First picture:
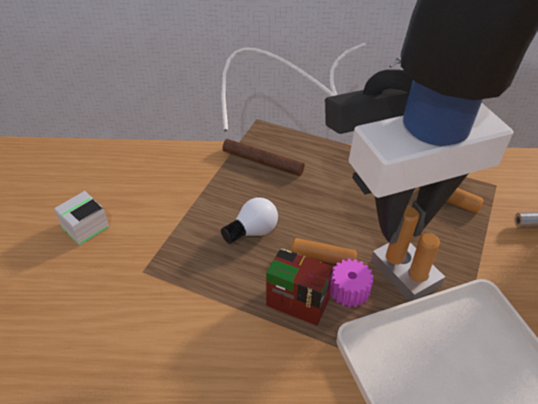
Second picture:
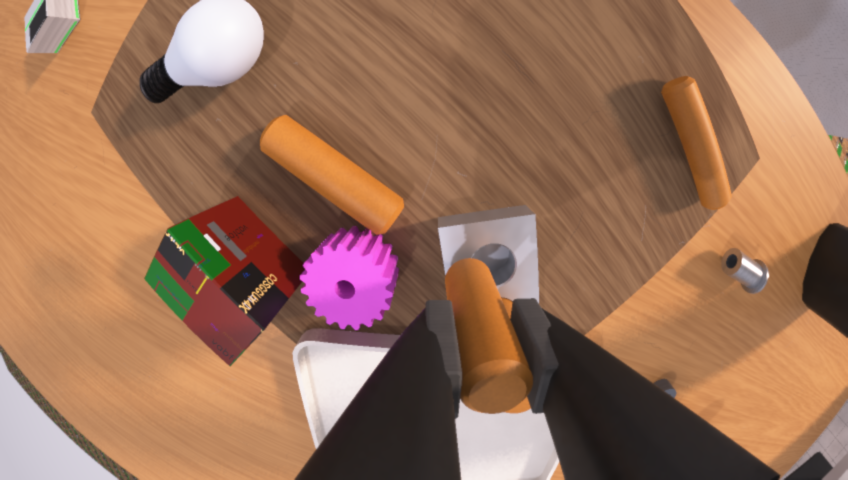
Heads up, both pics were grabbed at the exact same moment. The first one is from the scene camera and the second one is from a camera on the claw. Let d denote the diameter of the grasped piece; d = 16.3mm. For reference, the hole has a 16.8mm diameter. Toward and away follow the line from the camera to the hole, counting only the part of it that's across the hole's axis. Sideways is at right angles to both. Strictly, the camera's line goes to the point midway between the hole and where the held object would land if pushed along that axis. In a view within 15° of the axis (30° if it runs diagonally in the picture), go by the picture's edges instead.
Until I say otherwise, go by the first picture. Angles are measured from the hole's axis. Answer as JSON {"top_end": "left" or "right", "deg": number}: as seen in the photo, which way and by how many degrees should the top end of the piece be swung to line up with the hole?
{"top_end": "left", "deg": 1.7}
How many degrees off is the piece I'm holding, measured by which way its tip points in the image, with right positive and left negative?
-1.7°
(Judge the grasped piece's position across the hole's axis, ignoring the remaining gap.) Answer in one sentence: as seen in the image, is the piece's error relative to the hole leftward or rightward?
Its error is leftward.
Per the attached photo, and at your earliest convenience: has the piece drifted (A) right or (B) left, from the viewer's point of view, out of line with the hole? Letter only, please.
B
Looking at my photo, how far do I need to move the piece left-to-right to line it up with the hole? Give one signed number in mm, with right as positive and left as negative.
+5.3 mm
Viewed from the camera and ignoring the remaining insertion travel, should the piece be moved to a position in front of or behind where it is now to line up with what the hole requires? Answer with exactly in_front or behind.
behind
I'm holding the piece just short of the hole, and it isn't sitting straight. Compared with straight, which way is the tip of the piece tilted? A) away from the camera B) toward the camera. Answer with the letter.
B
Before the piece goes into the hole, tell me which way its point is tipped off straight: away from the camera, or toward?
Toward
